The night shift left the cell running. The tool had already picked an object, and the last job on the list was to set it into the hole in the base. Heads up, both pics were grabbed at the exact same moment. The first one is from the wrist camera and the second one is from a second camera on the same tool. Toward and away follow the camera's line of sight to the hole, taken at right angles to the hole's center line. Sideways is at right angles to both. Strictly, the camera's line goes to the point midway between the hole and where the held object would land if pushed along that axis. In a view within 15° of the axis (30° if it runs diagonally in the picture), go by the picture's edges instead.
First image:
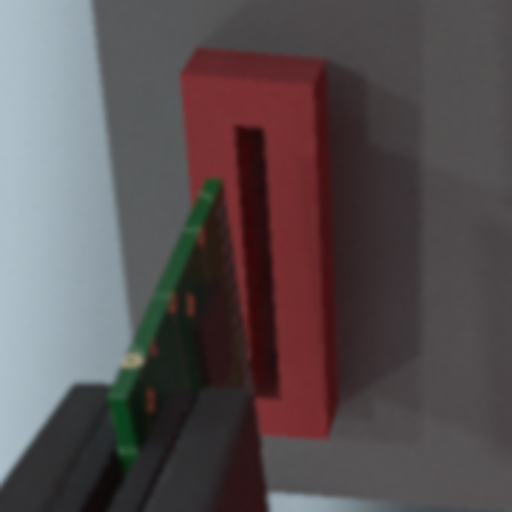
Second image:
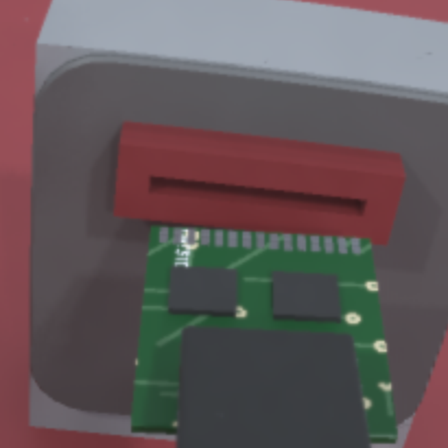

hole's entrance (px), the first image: (258, 270)
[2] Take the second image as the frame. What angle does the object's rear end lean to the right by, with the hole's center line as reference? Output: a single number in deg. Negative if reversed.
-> -1
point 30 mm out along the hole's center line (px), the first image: (188, 428)
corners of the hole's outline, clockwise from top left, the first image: (233, 124), (264, 127), (281, 400), (253, 398)
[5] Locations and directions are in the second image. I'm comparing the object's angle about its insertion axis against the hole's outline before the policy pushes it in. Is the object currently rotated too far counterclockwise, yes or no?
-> Yes.
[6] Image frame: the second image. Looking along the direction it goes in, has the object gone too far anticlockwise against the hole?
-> Yes
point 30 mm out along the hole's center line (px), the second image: (262, 324)
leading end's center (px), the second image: (260, 235)
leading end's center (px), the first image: (236, 317)
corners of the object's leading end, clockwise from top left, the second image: (151, 225), (370, 237), (368, 246), (150, 233)
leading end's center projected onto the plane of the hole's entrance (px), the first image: (258, 268)
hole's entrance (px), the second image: (258, 196)
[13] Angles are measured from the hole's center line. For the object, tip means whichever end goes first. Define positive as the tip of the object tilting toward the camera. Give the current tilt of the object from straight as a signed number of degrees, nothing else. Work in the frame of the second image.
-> 2
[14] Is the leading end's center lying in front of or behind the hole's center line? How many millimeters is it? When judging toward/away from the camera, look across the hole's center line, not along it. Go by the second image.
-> 0 mm
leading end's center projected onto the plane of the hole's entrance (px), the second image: (259, 196)
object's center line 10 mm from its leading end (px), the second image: (261, 280)
